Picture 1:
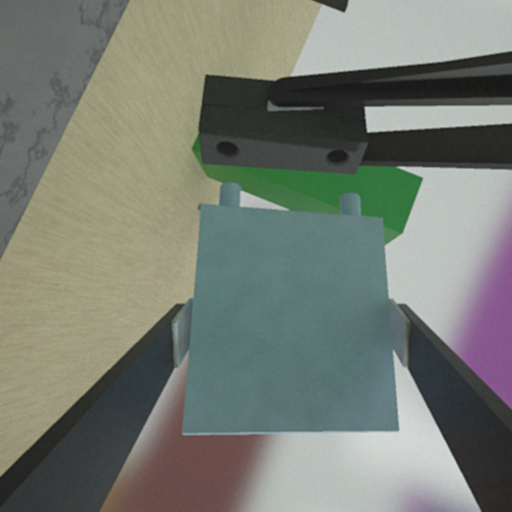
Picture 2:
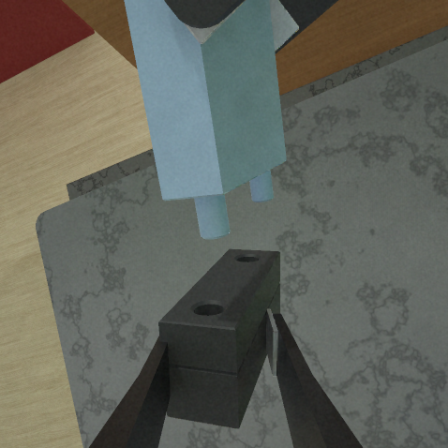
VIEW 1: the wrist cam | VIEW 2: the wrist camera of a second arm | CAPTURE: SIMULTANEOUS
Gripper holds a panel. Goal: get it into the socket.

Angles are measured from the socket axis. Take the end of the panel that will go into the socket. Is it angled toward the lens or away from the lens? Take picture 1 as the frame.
Toward the lens

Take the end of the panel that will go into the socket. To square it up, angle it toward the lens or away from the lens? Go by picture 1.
Away from the lens

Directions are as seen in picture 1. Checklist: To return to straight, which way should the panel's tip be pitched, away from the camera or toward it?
The tip should be pitched 6° away from the camera.

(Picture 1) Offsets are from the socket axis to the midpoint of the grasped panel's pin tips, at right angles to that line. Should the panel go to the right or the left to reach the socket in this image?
The left

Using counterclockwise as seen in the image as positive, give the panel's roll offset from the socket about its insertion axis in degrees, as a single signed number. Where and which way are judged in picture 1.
-4

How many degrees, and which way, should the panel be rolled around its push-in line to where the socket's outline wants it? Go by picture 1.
4° counterclockwise.

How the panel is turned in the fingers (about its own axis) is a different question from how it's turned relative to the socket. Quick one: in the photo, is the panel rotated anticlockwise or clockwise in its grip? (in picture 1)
It's rotated clockwise in its grip.

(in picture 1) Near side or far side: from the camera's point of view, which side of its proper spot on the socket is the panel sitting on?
Near side

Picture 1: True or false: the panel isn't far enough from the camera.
True
